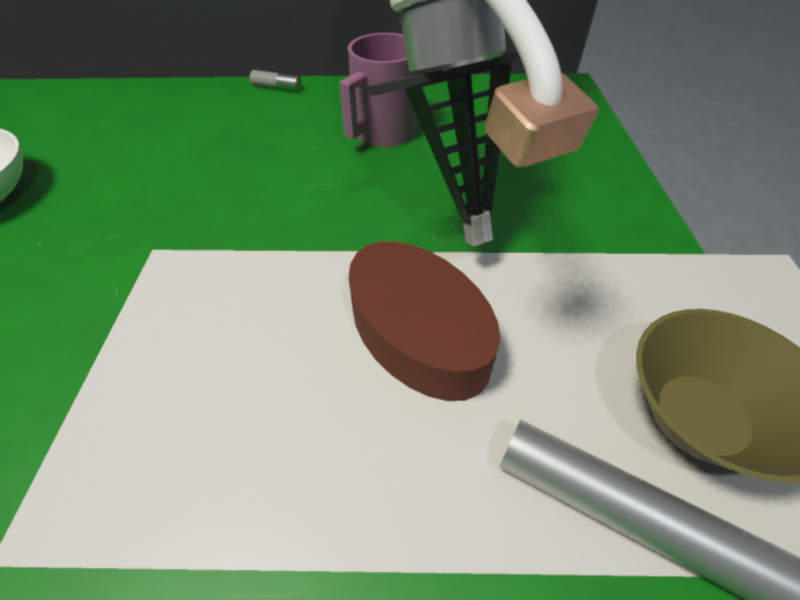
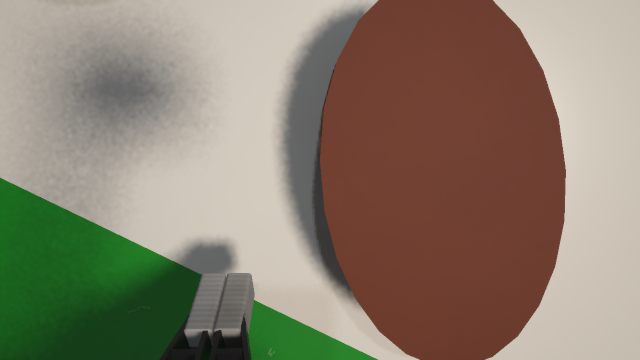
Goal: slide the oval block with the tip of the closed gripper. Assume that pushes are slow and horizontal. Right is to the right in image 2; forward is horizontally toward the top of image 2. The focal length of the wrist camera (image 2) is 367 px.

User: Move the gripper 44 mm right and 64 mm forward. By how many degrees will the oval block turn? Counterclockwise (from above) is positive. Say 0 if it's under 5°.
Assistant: -22

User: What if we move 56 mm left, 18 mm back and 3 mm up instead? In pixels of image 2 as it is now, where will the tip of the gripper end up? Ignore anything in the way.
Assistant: (80, 334)

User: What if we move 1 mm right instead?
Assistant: (231, 284)
